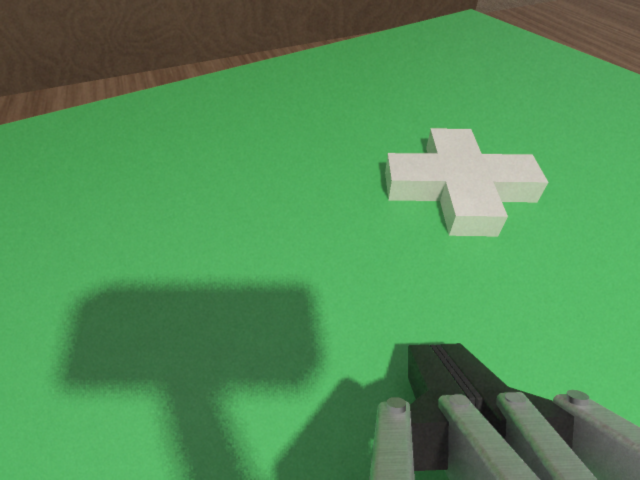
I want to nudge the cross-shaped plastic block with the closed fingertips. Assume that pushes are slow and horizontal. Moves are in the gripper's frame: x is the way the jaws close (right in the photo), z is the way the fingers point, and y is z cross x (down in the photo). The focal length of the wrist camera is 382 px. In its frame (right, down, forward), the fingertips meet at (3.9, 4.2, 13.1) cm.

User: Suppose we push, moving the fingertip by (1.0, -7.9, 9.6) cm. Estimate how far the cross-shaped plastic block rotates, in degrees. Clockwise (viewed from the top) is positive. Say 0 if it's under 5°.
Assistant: 40

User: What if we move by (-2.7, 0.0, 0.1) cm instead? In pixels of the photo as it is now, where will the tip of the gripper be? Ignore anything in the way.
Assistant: (356, 362)
